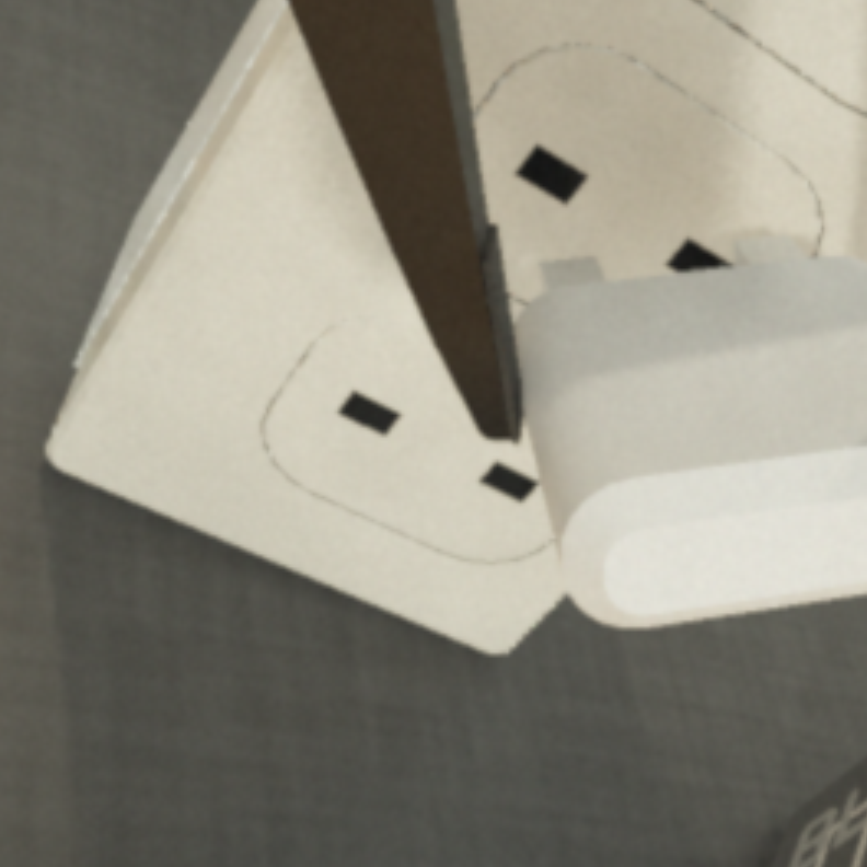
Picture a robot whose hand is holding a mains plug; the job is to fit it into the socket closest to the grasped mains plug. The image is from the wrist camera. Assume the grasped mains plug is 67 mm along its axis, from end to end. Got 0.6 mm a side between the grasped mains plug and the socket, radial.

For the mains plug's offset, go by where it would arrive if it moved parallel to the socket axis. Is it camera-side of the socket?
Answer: Yes.
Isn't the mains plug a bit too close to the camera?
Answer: Yes
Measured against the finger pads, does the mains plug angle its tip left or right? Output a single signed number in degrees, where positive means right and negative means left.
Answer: -13
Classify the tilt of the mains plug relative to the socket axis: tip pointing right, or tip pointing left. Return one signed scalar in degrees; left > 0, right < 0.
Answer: 10
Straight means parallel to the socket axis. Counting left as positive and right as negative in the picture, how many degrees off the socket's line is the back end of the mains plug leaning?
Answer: -10°
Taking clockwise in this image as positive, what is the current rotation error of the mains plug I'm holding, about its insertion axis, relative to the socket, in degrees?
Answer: -38°
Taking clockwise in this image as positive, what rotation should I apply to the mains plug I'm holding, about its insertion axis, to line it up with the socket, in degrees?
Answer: +38°
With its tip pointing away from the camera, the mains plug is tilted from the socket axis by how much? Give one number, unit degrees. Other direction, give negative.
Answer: 16
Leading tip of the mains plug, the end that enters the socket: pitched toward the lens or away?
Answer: Away
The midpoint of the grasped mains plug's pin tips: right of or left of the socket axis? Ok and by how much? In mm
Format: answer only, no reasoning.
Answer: 4.4 mm right
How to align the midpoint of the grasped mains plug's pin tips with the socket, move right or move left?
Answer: left
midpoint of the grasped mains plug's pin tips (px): [665, 263]
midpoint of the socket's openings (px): [627, 221]
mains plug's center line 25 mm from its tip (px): [710, 344]
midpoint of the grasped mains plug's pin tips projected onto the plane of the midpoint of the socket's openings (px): [664, 184]
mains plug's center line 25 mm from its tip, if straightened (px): [667, 406]
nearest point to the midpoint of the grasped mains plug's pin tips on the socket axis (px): [626, 301]
